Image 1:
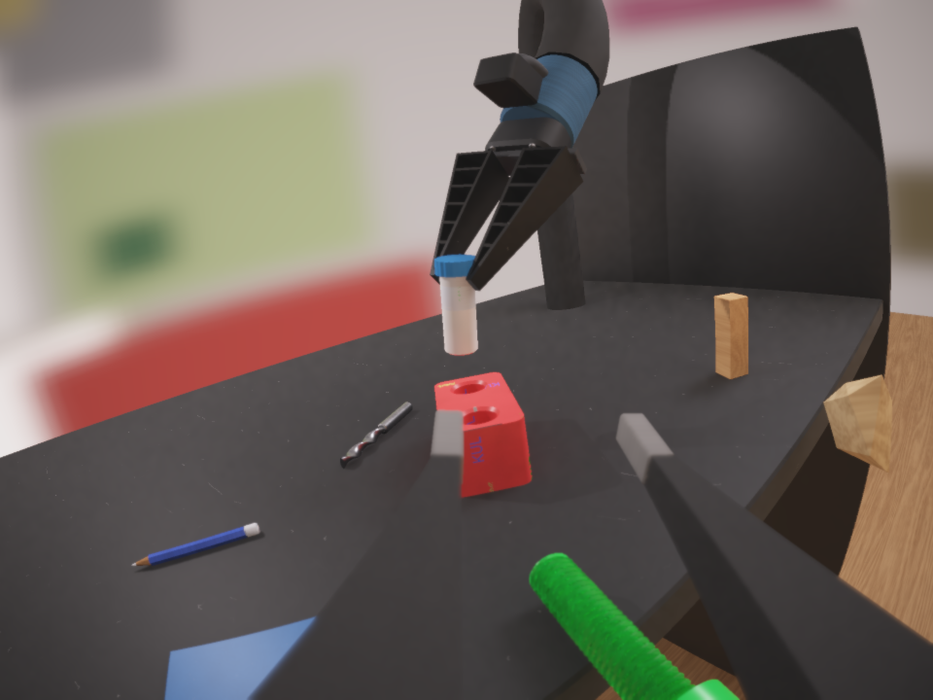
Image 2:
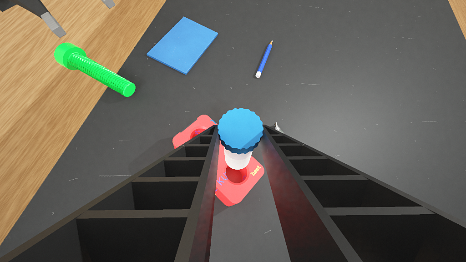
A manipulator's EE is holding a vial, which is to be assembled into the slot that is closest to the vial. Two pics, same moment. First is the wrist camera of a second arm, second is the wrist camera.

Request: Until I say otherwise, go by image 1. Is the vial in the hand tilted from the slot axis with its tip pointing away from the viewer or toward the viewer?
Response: away
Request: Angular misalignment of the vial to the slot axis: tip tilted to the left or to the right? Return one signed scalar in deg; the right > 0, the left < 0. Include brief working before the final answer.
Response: Tip at [461, 349]
50 mm back along its center line: [457, 276]
If it were straight, that would be at [448, 276]
The difference has a component of 8.5 px to the right
At about 1.56 px/mm, that's 8.5 / 1.56 = 5.4 mm
Its tail end leans asin(5.4 / 50) = 6° that way, so its tip points to the left
So: -6
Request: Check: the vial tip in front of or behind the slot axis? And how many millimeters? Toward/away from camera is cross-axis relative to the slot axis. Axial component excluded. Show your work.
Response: Image 1: tip at [461, 349], slot at [468, 387]
Image 2: tip at [237, 157], slot at [236, 171]
Let g be the gap along the axis, d the offset away from image 1's camera, and s the offset to the right in image 1
s ≈ -0.5 mm
In image 1 it looks 25.3 mm out along the axis: 0.94 g + 0.33 d = 25.3
In image 2 it looks -7.6 mm across the axis (right is positive): 1.0 d - 0.09 s = -7.6
Solving: g = 29.6 mm, d = -7.6 mm
So: 7.6 mm in front
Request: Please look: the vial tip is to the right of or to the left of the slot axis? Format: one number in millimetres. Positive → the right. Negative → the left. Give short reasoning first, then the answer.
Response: Tip at [461, 349], slot at [468, 387]
Gap along the axis ≈ 29.5 mm
Pushed straight in, it lands at [468, 390]
Its miss has a component of 0.7 px to the left
Scale that way ≈ 1.44 px/mm
Offset = 0.7 / 1.44 = 0.5 mm
So: -0.5
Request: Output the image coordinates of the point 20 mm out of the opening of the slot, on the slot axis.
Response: [463, 360]
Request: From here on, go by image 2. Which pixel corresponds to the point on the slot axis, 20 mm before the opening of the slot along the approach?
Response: [240, 166]
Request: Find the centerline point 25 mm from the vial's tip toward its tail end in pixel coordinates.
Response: [238, 148]
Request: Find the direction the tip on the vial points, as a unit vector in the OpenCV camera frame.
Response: [-0.01, 0.42, 0.91]
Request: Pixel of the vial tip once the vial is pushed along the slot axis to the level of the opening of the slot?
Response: [231, 165]
